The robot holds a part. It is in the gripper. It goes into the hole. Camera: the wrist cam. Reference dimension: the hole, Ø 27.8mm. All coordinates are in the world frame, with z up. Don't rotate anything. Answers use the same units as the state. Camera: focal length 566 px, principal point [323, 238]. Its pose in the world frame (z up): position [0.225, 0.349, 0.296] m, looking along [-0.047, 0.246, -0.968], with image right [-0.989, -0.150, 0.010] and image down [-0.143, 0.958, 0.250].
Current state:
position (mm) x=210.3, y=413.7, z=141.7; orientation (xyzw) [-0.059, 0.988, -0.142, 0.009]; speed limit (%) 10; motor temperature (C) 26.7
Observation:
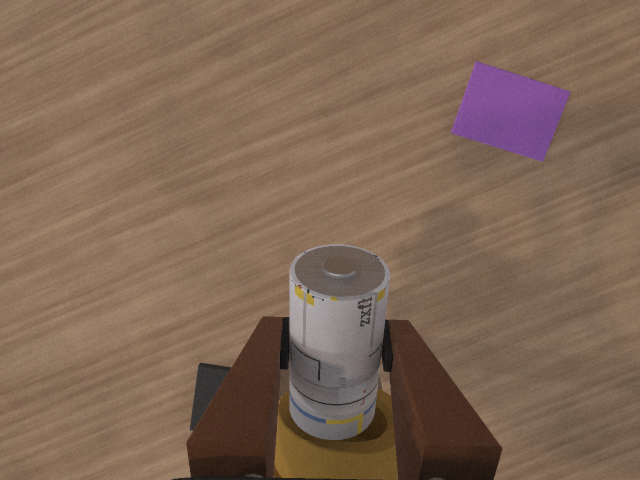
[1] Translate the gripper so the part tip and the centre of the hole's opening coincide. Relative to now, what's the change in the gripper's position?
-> x=-4.7, y=4.4, z=-5.2
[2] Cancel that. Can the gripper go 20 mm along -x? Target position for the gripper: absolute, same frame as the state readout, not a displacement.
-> x=190.3, y=413.7, z=141.7
